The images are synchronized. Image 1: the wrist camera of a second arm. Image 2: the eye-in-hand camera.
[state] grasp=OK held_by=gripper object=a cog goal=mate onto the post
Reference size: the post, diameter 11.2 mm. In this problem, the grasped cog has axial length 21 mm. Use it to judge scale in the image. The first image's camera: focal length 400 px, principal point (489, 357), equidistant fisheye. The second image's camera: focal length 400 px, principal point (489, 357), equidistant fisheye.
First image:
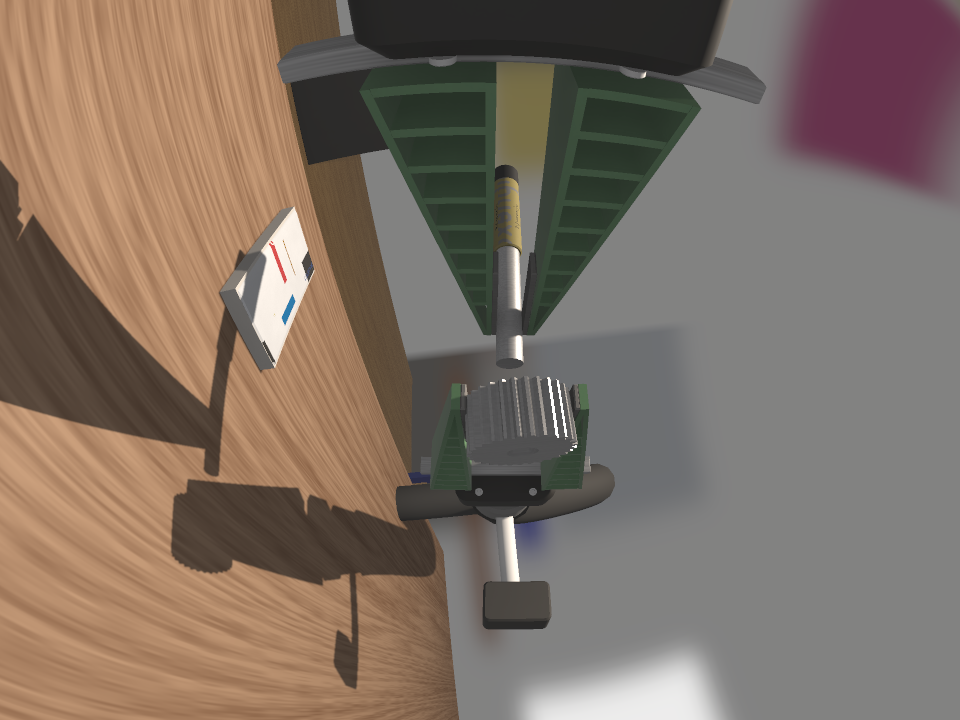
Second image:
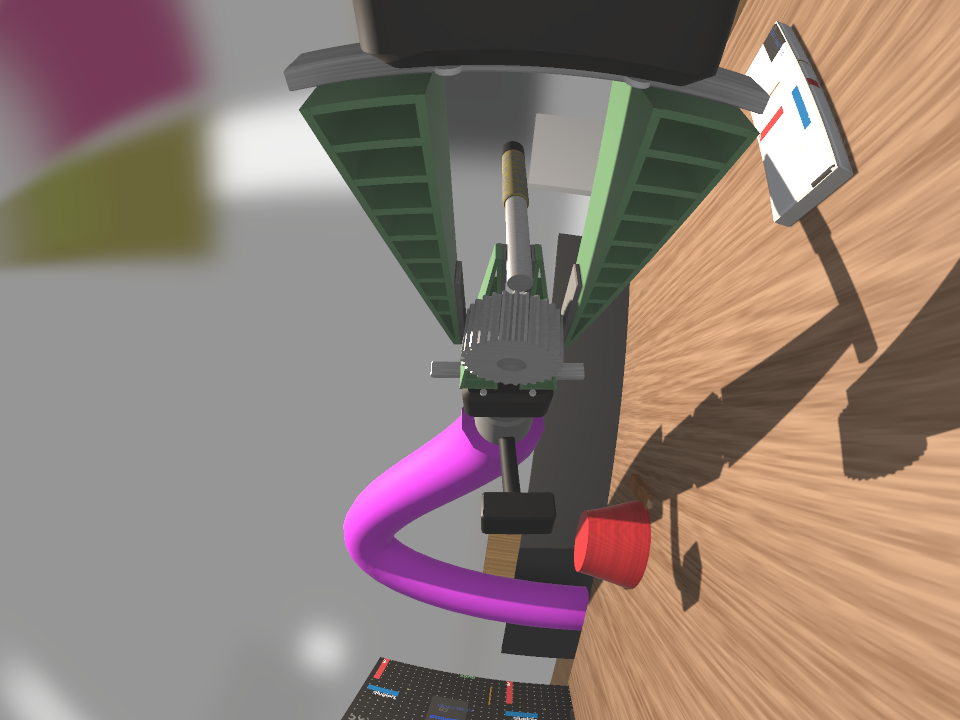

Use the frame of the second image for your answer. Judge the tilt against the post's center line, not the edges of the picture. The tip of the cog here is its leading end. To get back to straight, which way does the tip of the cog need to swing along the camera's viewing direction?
Away from the camera
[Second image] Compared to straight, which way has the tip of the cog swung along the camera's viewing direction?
Toward the camera
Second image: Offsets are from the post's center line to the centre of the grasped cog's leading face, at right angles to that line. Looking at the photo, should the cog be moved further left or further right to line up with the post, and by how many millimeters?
Further right, 2.7 mm
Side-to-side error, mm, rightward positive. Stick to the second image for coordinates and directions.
-2.7 mm
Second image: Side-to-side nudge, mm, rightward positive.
2.7 mm
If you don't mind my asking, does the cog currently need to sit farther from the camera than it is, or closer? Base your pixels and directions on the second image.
closer
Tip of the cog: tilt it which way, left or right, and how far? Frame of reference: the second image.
5° to the left
